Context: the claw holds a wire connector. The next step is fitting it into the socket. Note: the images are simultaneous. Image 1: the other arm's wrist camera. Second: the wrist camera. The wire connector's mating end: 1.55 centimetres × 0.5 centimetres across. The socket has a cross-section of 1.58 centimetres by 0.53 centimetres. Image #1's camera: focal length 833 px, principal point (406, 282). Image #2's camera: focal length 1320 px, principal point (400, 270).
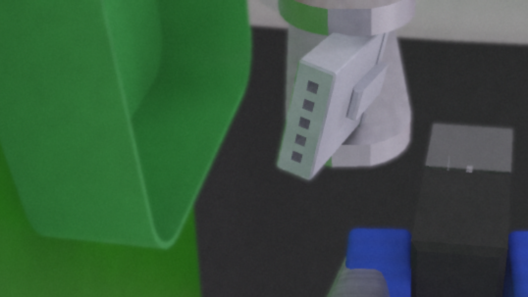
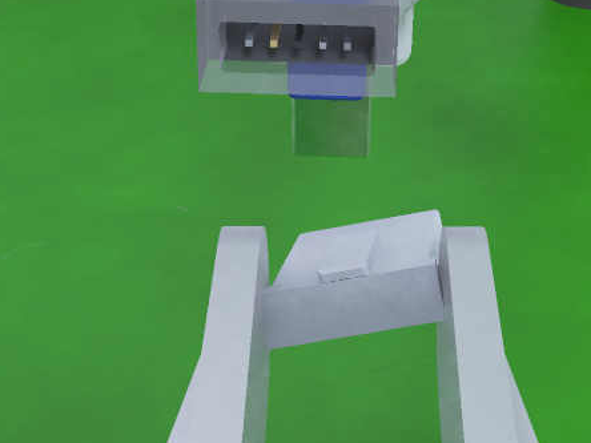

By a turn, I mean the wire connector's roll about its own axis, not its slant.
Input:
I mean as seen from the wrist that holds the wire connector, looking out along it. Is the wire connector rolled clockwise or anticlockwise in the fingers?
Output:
Anticlockwise

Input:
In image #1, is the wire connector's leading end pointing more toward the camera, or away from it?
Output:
Toward

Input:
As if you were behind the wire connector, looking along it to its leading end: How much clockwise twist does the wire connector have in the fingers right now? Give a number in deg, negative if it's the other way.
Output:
-12
